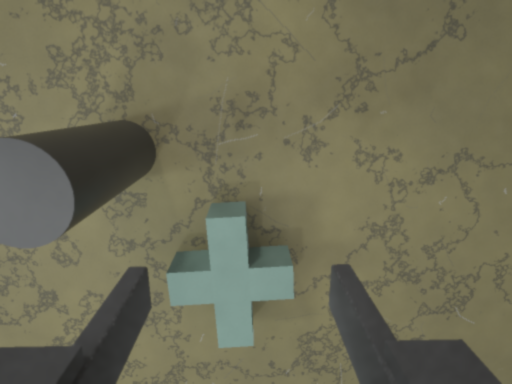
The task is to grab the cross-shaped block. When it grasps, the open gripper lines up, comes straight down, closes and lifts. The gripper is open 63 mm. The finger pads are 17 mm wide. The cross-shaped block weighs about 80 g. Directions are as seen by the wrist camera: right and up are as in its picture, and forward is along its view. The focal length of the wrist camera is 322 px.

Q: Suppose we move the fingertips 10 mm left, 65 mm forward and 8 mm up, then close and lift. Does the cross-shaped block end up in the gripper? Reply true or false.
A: false

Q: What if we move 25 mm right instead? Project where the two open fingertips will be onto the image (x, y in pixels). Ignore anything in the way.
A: [222, 286] and [400, 284]

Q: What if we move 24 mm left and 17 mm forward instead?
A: [103, 274] and [259, 272]

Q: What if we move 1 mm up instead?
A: [150, 283] and [329, 280]

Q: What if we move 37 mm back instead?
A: [99, 333] and [364, 329]

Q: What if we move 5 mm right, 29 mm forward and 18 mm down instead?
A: [183, 309] and [325, 307]

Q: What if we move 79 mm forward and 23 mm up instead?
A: [193, 209] and [299, 208]

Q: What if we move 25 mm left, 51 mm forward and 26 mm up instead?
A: [134, 206] and [258, 205]

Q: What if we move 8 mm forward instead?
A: [157, 280] and [324, 278]
